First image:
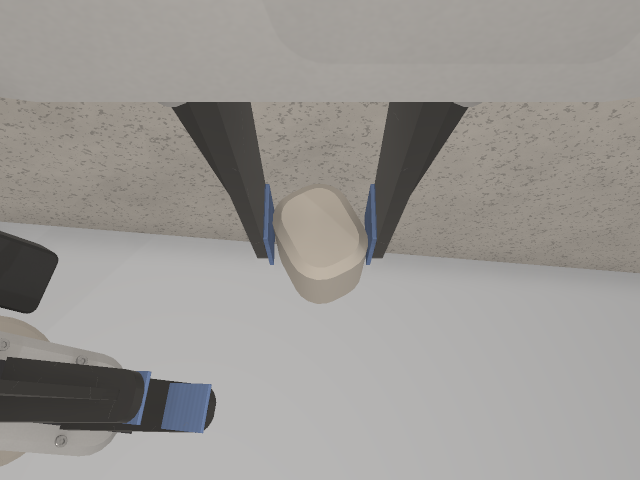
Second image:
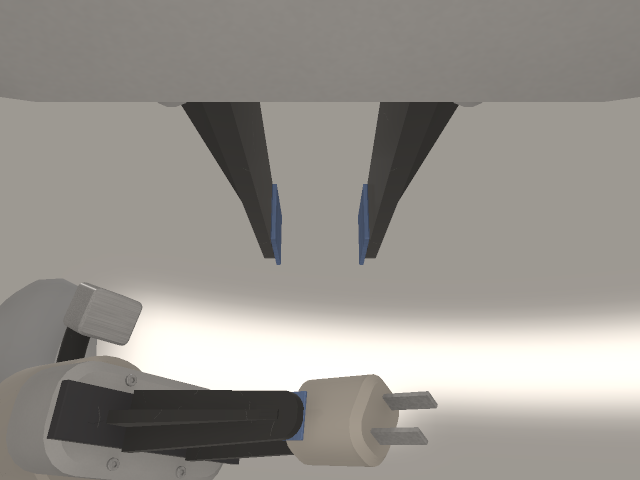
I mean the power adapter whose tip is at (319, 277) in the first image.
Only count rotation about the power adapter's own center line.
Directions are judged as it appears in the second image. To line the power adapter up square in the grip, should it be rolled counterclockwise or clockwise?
Counterclockwise

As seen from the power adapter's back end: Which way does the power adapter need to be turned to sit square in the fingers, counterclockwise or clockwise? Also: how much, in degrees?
Clockwise, 28 degrees

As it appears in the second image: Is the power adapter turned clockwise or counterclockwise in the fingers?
Clockwise
